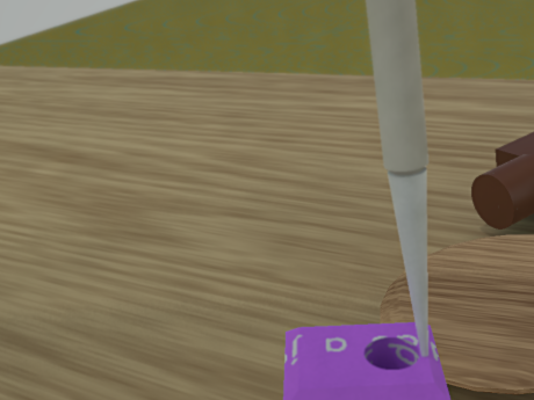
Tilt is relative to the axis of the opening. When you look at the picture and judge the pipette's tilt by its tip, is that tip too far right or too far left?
The tip is too far right.
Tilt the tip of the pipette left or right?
Left
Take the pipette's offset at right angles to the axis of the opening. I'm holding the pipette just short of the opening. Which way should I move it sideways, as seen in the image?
Left.
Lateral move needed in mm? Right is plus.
-5.5 mm
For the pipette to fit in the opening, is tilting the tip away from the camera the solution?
Yes
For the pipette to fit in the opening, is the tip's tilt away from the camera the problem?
No
